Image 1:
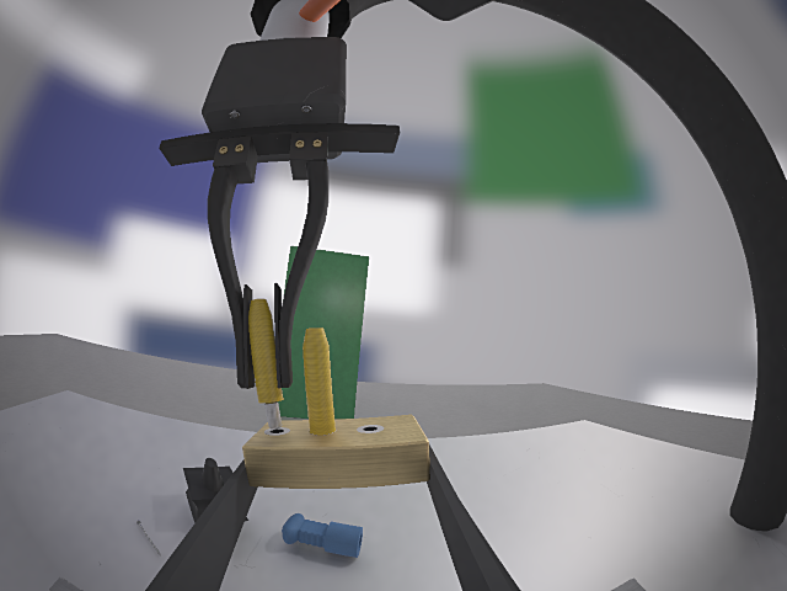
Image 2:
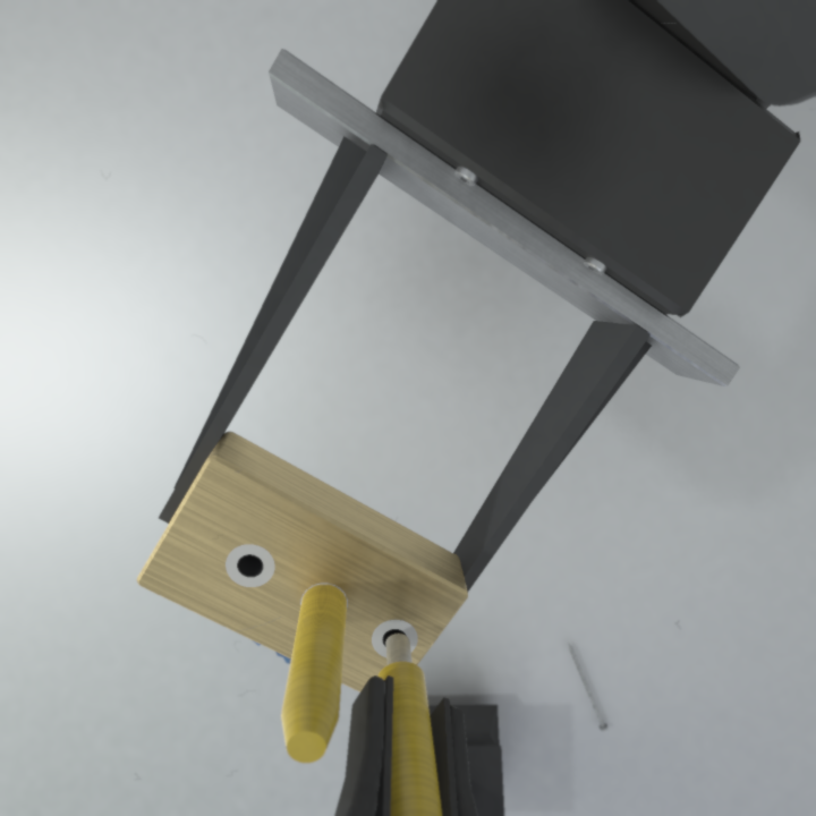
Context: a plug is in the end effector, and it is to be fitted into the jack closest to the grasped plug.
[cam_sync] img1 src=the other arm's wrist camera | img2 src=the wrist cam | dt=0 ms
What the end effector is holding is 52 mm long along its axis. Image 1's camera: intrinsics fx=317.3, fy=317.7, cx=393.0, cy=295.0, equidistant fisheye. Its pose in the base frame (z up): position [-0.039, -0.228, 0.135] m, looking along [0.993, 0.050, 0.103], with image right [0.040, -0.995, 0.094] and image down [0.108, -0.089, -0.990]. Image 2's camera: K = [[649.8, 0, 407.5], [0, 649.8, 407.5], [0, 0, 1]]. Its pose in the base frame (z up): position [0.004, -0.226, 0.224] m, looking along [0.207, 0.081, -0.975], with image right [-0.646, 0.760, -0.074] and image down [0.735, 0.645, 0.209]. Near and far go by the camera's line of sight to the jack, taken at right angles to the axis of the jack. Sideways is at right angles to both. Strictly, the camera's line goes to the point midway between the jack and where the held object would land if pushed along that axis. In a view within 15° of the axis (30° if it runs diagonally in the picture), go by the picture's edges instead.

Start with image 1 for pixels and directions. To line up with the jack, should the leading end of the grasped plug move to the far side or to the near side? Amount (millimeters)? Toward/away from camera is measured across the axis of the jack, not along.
1.1 mm to the far side
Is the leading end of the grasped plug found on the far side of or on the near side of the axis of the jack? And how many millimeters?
1.1 mm to the near side
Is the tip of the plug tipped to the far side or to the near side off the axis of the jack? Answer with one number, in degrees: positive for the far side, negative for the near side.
-7
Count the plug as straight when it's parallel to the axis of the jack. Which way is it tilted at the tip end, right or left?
right
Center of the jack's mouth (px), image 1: x=277, y=431
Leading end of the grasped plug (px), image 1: x=275, y=428
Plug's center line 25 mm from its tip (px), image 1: x=265, y=366
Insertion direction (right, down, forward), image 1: [0.06, 0.99, -0.10]
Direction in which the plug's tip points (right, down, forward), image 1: [0.16, 0.97, -0.19]
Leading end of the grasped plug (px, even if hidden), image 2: x=397, y=640
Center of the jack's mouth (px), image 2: x=394, y=639
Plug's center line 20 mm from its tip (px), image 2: x=403, y=715
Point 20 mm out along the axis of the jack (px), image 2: x=397, y=702
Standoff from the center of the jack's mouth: 1.6 mm
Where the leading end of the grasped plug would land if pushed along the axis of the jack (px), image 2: x=397, y=635
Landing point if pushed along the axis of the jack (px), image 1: x=276, y=432
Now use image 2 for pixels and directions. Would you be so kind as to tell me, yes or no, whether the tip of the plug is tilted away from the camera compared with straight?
No
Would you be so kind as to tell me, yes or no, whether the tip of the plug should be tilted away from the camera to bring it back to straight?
Yes
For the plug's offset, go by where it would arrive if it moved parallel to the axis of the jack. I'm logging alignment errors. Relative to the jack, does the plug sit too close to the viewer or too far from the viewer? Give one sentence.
It sits too close to the viewer.
